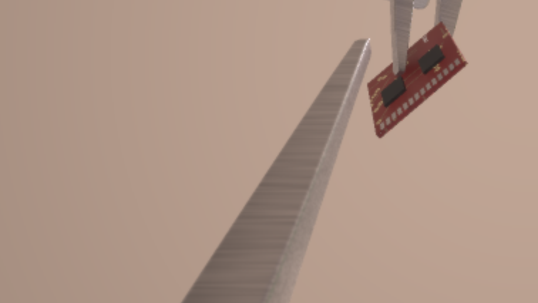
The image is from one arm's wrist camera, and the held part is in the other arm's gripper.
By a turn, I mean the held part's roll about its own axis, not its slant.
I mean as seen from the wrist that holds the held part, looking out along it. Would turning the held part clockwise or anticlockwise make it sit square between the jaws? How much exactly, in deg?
Clockwise, 30.7°

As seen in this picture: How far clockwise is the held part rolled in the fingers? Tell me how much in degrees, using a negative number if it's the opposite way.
+30.7

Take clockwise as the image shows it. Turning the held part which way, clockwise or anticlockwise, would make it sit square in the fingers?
Anticlockwise
